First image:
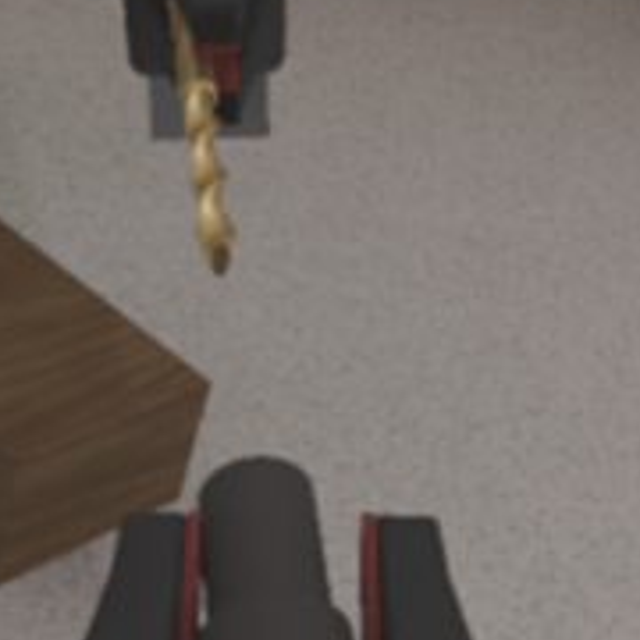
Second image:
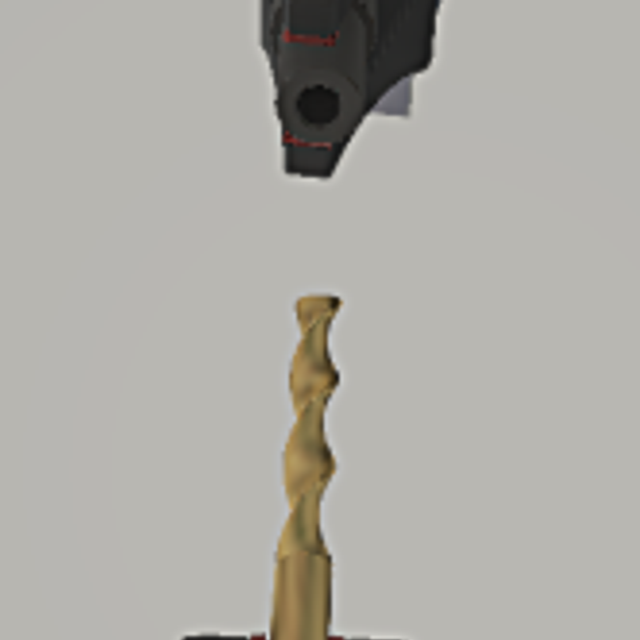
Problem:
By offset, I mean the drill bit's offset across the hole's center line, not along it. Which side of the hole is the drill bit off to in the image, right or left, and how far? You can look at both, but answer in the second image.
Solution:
Right, 1.0 mm

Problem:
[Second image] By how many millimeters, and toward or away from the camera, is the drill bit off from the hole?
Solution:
0.9 mm toward the camera.

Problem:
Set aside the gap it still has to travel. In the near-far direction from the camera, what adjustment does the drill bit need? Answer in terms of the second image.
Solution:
Move it farther from the camera.

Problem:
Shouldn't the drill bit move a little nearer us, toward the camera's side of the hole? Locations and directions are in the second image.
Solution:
No
